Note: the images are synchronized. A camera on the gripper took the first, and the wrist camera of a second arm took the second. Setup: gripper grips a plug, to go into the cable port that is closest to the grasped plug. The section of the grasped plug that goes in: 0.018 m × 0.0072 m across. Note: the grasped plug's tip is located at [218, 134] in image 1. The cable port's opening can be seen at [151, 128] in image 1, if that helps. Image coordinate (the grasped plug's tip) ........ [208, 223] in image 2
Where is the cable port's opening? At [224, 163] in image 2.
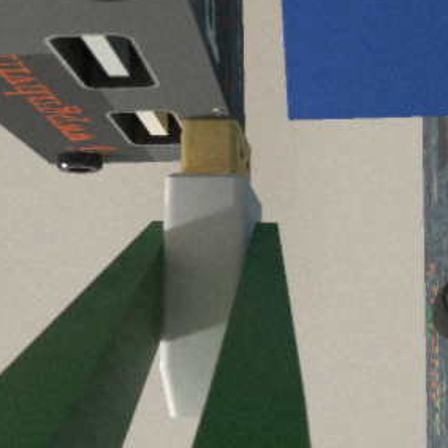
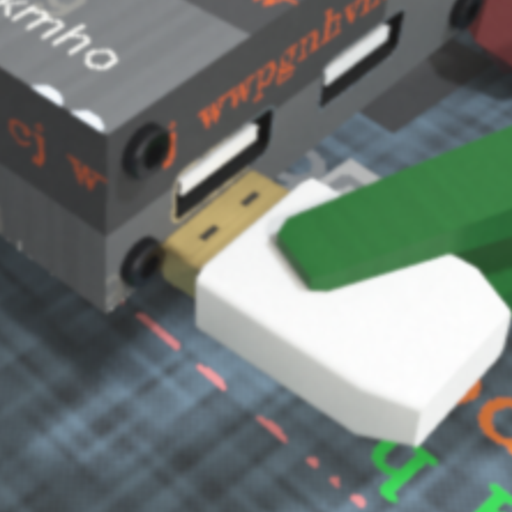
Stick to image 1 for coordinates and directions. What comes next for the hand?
Swing the plug's back end 2° right, pivoting on its tip. Shift the plug 9 mm left and 2 mm toward the camera. Then guide it straight in.
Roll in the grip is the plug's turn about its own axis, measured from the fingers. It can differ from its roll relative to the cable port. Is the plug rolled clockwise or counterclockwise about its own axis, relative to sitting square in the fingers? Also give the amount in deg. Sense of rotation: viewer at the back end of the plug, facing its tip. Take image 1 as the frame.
Counterclockwise, 2°
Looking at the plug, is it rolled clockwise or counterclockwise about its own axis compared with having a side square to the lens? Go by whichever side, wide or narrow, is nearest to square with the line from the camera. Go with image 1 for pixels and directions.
Counterclockwise
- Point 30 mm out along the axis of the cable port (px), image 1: [154, 361]
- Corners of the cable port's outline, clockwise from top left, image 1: [107, 112], [171, 110], [190, 143], [134, 145]
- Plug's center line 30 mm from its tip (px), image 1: [212, 362]
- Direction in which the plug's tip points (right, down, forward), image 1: [0.03, -1.00, 0.02]
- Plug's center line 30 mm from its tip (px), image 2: [410, 346]
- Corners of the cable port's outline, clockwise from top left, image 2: [176, 177], [274, 104], [268, 150], [173, 223]
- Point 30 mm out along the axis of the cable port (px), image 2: [433, 290]
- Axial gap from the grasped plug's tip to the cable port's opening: 0 mm
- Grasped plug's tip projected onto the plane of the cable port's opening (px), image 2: [206, 221]
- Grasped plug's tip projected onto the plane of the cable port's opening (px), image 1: [218, 131]
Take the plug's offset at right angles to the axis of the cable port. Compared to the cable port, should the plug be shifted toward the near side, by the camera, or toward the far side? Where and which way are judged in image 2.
Toward the near side, 5 mm.
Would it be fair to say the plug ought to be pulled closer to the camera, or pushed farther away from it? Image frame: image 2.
pulled
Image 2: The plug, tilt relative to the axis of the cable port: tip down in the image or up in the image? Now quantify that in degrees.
Down, 2°
